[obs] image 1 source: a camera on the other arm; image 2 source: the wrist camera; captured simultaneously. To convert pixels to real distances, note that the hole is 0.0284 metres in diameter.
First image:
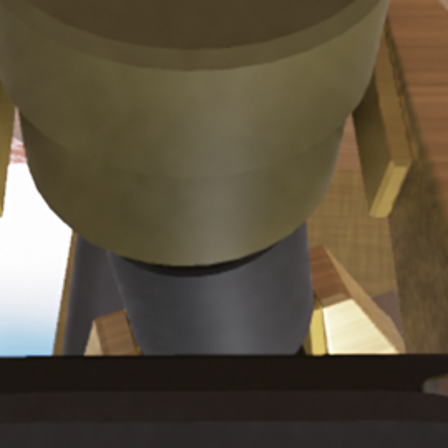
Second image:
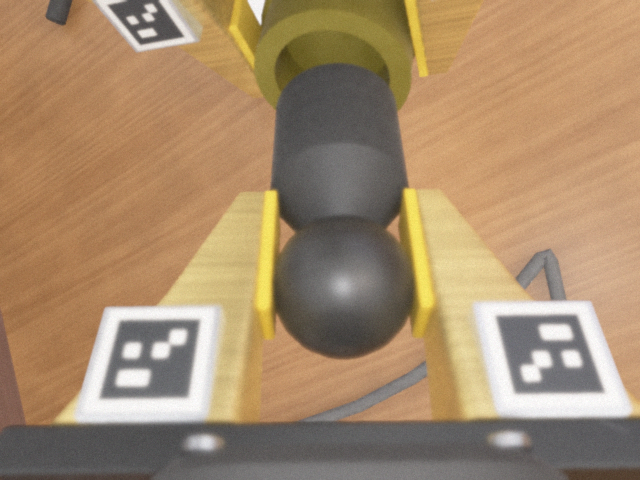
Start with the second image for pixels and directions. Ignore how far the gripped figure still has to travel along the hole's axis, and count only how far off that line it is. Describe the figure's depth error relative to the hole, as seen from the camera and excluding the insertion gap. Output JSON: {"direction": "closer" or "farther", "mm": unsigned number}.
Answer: {"direction": "closer", "mm": 0.6}
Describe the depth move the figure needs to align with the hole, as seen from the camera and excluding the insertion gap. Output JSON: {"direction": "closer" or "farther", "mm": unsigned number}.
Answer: {"direction": "farther", "mm": 0.6}
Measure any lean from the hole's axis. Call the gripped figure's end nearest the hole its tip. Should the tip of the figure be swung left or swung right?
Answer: It should be swung right.
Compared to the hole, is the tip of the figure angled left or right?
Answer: Left.
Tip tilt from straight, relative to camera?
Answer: 8° away from the camera.
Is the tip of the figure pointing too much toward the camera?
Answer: No
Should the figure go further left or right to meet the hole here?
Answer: left
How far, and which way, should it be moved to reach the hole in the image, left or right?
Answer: 2.4 mm left
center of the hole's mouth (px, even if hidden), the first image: (180, 132)
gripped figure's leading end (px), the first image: (196, 189)
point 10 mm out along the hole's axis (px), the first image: (178, 182)
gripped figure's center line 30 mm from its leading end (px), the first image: (224, 320)
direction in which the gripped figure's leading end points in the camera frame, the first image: [-0.17, -0.77, -0.62]
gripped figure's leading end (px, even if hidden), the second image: (336, 115)
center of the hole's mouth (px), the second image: (331, 79)
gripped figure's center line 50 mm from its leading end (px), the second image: (343, 299)
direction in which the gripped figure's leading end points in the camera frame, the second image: [-0.01, -0.78, 0.62]
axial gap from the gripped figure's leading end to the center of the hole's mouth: 11.8 mm
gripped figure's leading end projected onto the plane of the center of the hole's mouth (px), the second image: (341, 79)
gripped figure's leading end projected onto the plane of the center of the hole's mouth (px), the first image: (200, 130)
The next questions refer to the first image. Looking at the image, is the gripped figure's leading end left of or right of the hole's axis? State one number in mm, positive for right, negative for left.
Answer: 2.5
